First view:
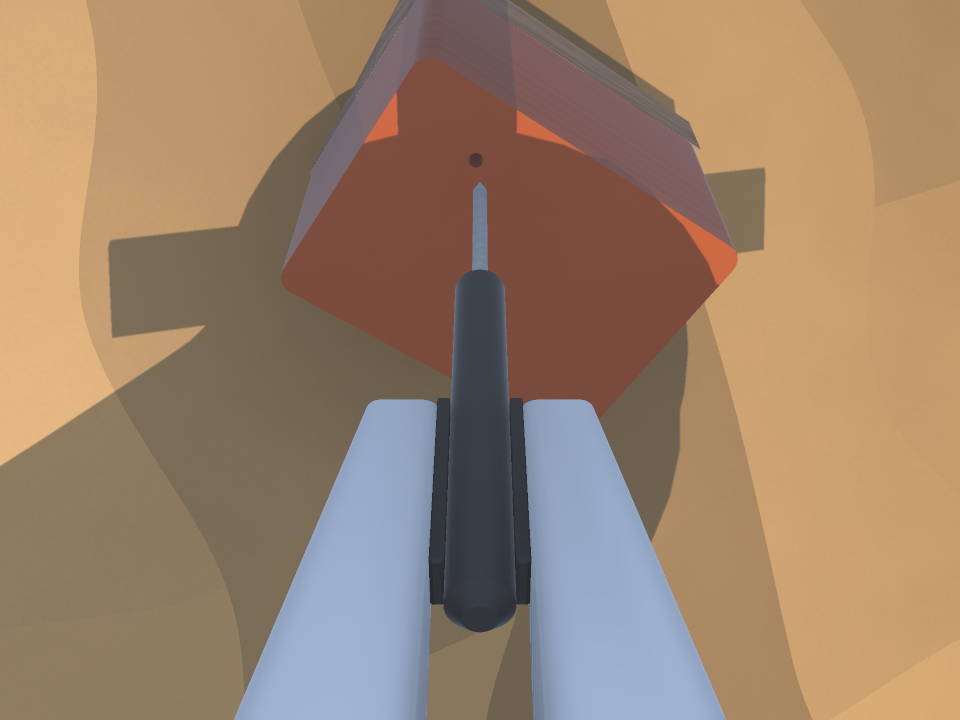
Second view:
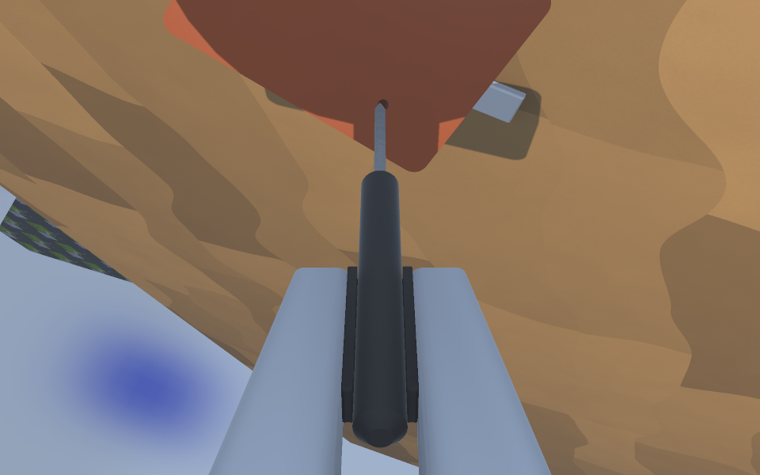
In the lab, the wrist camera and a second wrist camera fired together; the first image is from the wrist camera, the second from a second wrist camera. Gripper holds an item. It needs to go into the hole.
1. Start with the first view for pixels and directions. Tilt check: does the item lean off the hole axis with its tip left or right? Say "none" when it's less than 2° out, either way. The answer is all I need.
none

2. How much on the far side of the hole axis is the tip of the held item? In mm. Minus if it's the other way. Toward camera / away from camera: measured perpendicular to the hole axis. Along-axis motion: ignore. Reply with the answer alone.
2.0

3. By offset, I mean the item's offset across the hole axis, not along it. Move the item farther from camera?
No
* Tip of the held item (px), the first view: (479, 183)
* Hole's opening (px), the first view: (475, 160)
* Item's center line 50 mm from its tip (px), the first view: (479, 378)
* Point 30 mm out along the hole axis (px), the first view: (475, 257)
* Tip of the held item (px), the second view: (380, 103)
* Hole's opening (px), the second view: (383, 104)
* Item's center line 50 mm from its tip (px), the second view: (380, 253)
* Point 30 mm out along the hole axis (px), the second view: (383, 181)
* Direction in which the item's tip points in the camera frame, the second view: [0.00, -0.57, 0.82]
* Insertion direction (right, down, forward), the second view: [0.00, -0.57, 0.82]
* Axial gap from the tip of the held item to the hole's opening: 3.7 mm
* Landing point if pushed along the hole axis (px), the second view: (380, 95)
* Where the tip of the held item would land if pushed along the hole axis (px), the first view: (479, 172)
